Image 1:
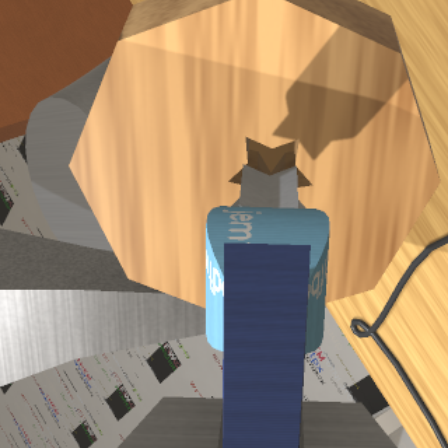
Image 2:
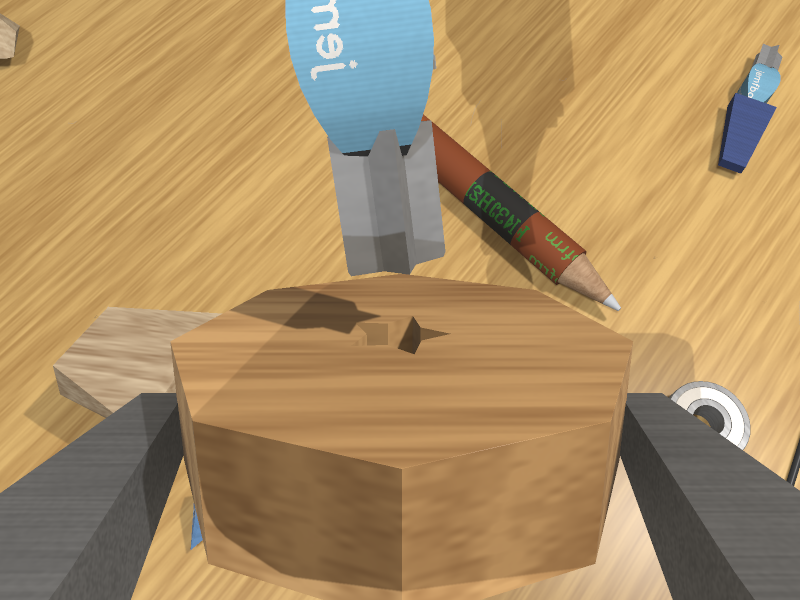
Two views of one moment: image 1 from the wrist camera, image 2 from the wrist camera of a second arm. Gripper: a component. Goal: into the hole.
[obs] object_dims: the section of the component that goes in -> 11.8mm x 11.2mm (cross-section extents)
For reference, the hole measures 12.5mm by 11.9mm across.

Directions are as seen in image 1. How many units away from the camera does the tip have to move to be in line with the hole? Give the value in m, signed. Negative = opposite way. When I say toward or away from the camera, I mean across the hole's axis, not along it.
0.0004

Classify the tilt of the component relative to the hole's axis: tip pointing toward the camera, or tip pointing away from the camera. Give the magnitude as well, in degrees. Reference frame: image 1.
Away, 7°

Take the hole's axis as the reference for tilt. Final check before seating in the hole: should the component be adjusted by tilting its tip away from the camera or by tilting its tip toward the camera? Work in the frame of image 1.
It should be adjusted by tilting its tip 7° toward the camera.

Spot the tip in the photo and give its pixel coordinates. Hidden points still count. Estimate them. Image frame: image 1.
[268, 197]

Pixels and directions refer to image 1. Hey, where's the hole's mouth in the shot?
[271, 171]

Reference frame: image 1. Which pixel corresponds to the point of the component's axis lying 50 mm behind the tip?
[262, 393]

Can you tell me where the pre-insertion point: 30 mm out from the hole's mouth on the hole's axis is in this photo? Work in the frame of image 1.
[266, 283]

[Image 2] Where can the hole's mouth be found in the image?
[396, 333]

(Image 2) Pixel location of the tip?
[393, 262]

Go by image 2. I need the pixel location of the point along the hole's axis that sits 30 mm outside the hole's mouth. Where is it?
[396, 72]

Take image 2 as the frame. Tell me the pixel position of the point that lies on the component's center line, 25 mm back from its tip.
[363, 35]

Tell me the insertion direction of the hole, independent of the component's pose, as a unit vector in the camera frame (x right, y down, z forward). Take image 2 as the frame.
[0.00, 0.94, 0.33]

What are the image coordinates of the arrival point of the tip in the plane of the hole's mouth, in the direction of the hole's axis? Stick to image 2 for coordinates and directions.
[393, 334]

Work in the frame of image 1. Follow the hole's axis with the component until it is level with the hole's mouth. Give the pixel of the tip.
[270, 168]
